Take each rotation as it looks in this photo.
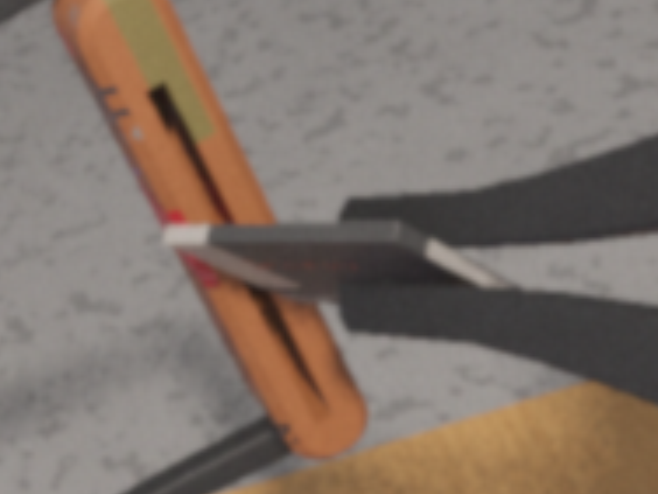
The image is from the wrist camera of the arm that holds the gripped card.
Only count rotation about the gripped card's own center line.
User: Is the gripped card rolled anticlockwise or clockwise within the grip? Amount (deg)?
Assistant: 17 degrees clockwise

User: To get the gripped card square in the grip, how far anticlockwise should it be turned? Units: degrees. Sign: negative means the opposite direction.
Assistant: 17
